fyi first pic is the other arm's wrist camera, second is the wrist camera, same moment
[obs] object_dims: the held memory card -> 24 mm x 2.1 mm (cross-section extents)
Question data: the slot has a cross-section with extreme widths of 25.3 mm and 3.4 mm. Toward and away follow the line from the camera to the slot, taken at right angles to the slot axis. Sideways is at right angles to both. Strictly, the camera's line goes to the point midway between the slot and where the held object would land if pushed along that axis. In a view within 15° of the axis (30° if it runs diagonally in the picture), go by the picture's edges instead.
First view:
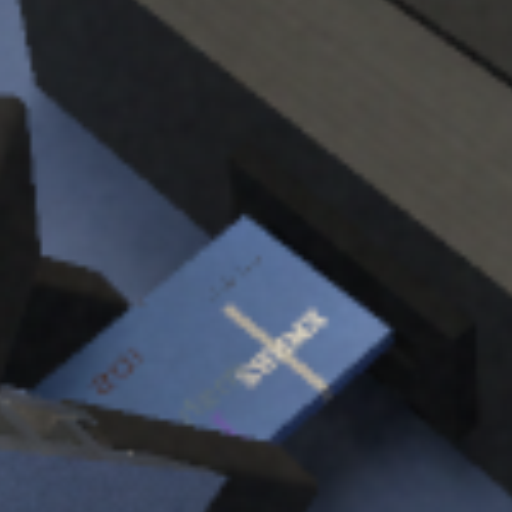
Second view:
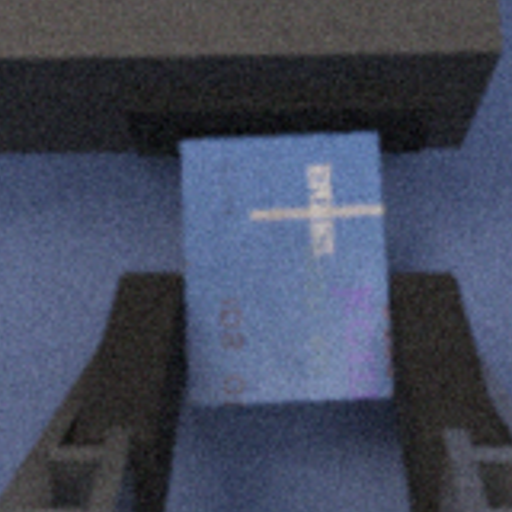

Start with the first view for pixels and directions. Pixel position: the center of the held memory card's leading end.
[318, 276]

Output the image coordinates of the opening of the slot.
[338, 294]

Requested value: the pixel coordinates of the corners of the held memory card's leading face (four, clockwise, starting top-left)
[245, 215], [392, 329], [395, 340], [249, 226]

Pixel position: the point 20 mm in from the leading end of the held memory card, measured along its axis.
[177, 396]

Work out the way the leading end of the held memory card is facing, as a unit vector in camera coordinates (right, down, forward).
[0.70, -0.56, 0.44]

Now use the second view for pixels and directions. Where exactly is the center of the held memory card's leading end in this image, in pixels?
[279, 138]

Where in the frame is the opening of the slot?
[280, 133]

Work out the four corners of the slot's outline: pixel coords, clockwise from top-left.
[179, 129], [380, 127], [378, 137], [182, 139]

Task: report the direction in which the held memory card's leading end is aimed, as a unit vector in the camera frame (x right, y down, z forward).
[-0.05, -0.99, 0.16]

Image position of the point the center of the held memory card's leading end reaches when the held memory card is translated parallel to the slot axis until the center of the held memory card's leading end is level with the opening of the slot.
[279, 120]

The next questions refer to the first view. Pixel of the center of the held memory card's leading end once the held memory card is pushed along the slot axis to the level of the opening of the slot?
[335, 265]

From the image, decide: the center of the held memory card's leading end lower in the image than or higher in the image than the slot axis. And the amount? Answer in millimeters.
higher, 2.9 mm

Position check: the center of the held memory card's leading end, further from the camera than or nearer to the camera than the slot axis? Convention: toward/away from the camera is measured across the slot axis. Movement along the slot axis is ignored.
nearer

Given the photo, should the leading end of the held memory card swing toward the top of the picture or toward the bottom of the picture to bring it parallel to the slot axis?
down

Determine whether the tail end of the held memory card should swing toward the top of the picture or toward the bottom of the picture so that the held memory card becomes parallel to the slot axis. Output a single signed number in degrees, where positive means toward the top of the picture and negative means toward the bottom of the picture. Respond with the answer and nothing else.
6.9

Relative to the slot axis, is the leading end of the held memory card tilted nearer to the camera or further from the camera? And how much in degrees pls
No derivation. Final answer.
nearer, 6.0°

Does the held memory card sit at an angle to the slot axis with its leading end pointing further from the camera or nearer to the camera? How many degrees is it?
nearer, 6.0°
